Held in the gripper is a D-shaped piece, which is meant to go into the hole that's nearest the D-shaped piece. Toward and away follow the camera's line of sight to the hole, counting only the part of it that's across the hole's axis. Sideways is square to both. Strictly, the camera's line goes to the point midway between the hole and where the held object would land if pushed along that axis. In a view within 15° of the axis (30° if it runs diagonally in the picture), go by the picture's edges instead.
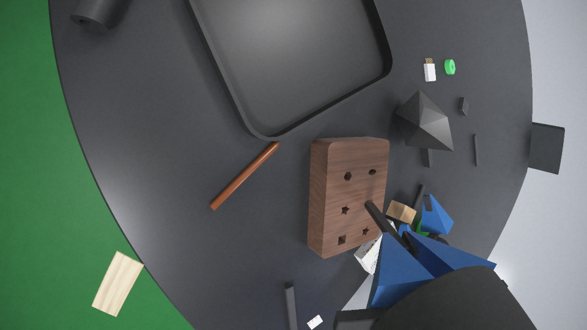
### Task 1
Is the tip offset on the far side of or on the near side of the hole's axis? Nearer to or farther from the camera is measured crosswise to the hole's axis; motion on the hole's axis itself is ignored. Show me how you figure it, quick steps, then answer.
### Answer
Tip at [368, 204], hole at [369, 203]
Gap along the axis ≈ 2.7 mm
Pushed straight in, it lands at [366, 203]
Its miss has a component of 2.5 px to the near side
Scale that way ≈ 0.75 px/mm
Offset = 2.5 / 0.75 = 3.3 mm
=> Near side
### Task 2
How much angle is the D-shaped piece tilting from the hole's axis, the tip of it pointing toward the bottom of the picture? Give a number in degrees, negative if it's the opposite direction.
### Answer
-13
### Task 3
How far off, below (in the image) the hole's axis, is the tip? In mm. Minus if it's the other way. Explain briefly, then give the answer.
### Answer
Tip at [368, 204], hole at [369, 203]
Gap along the axis ≈ 2.7 mm
Pushed straight in, it lands at [366, 203]
Its miss has a component of 1.5 px toward the bottom of the picture
Scale that way ≈ 1.25 px/mm
Offset = 1.5 / 1.25 = 1.2 mm
=> 1.2
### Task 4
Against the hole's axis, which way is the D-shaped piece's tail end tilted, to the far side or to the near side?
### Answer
Near side
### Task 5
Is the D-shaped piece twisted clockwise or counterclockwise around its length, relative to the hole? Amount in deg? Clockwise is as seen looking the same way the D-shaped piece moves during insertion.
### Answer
Unclear from this view: somewhere between 30 degrees clockwise and 12 degrees counterclockwise. A closer look or another angle would help.
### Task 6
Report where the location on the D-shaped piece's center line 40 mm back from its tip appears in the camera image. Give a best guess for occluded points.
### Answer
[385, 227]
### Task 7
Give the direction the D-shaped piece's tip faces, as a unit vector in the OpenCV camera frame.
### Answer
[0.01, -0.22, 0.97]
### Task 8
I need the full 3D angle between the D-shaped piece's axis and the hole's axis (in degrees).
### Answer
30 degrees
